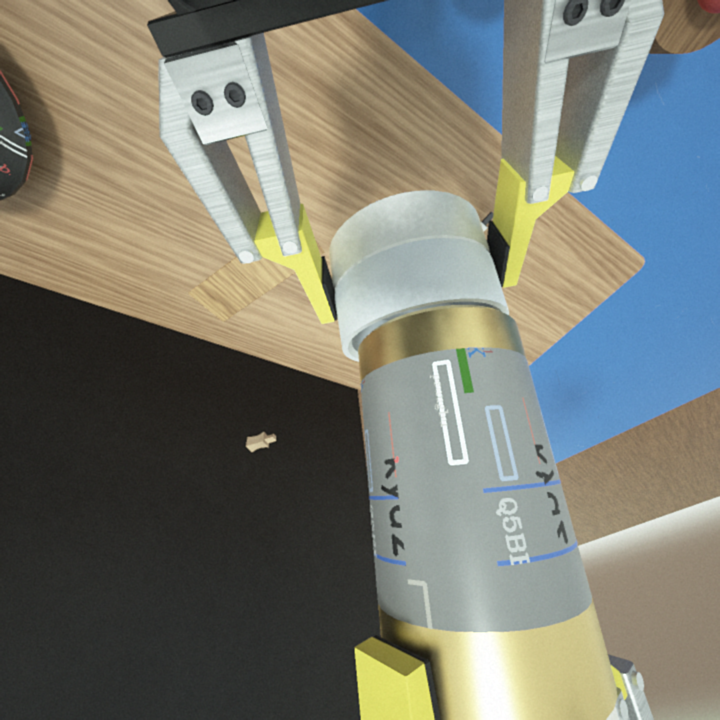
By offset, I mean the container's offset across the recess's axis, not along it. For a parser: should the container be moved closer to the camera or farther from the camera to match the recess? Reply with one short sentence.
It should be moved farther from the camera.
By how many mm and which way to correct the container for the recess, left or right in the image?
3.8 mm left
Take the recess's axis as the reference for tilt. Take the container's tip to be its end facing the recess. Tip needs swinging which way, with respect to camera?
Toward the camera.
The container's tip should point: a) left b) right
a
